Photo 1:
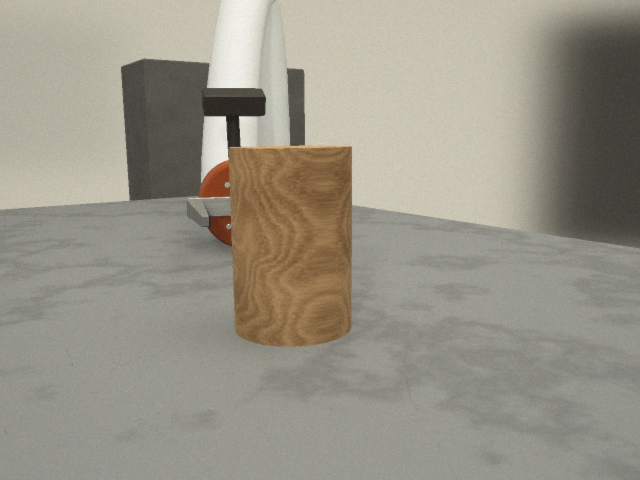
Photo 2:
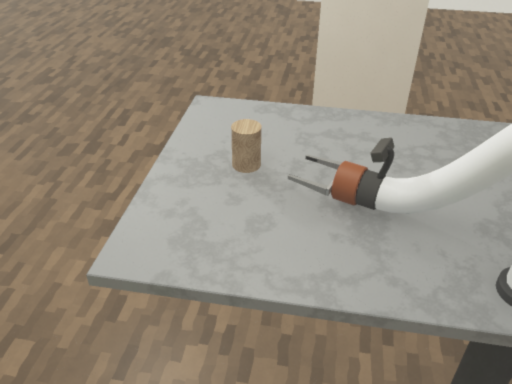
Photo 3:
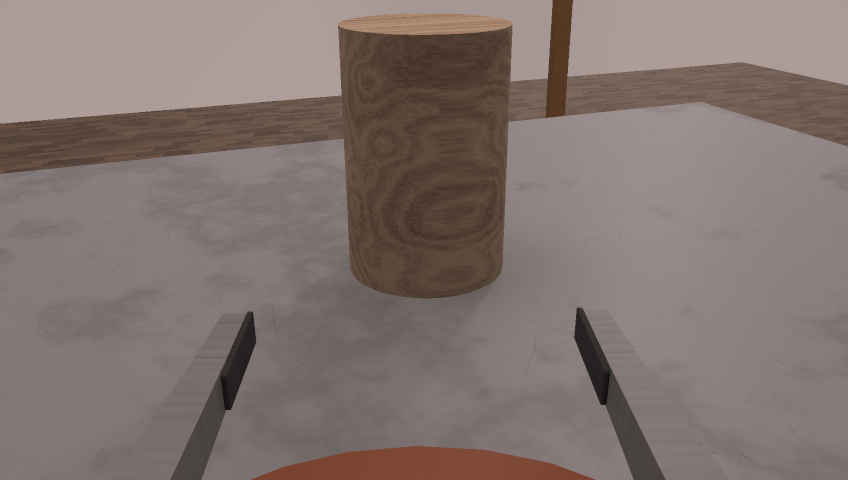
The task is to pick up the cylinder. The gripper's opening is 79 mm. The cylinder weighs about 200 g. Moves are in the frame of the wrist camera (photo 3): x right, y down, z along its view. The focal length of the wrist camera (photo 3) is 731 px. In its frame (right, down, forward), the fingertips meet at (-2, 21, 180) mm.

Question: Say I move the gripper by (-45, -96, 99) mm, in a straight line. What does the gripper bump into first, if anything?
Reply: The cylinder

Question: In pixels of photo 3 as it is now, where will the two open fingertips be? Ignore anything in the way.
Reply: (198, 43) and (405, 42)

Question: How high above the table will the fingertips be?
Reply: 93 mm

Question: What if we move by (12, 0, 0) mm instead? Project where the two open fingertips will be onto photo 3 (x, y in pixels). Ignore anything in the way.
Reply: (304, 326) and (624, 322)

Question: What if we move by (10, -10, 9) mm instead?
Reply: (302, 283) and (607, 279)

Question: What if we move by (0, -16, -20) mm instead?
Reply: (233, 264) and (594, 260)

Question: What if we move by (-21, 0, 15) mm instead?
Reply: (190, 319) and (485, 316)

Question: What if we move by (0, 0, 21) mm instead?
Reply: (272, 317) and (559, 313)

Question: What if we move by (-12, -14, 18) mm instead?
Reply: (224, 267) and (517, 263)

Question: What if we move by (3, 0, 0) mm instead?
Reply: (268, 326) and (588, 322)
